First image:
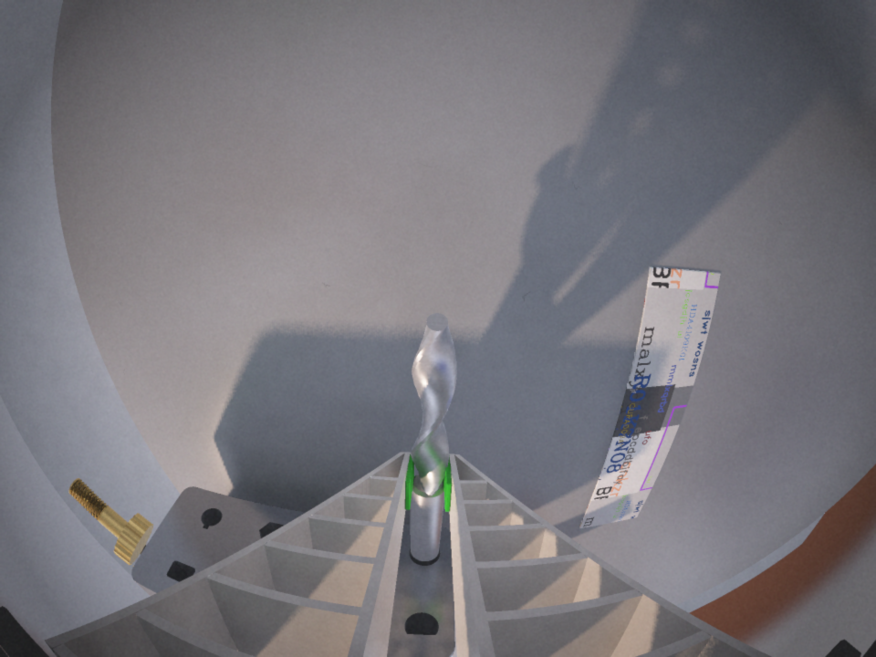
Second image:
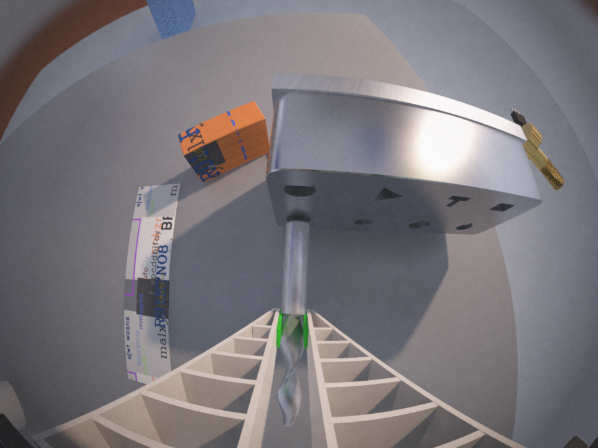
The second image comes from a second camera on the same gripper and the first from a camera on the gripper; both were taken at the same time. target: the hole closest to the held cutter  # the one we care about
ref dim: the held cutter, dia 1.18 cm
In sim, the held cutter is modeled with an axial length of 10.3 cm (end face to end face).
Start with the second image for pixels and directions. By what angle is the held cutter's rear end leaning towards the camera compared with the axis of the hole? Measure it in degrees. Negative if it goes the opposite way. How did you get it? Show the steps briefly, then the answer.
If it were straight, the held cutter would be seen about 72° from end-on
It's seen about 71° from end-on
Its rear end leans 72 - 71 = 1° towards the camera, so its leading end points away from the camera
So: 1
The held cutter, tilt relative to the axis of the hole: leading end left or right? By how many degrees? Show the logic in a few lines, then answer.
Leading end at (298, 223)
50 mm back along its center line: (292, 323)
If it were straight, that would be at (294, 322)
The difference has a component of 1.1 px left
At about 2.11 px/mm, that's 1.1 / 2.11 = 0.5 mm
Its rear end leans asin(0.5 / 50) = 1° that way, so its leading end points right
So: Right, 1°
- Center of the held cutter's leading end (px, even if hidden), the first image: (424, 551)
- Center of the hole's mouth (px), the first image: (424, 553)
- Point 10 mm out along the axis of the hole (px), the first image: (425, 541)
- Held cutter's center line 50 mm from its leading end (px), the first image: (428, 475)
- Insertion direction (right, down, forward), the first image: [-0.04, 0.93, 0.37]
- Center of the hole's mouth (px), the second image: (298, 219)
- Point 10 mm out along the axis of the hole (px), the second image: (297, 238)
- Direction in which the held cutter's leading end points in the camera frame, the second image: [0.05, -0.95, 0.32]
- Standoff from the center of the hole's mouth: 2.0 mm
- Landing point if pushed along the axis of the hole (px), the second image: (298, 219)
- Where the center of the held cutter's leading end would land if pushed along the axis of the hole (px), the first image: (424, 553)
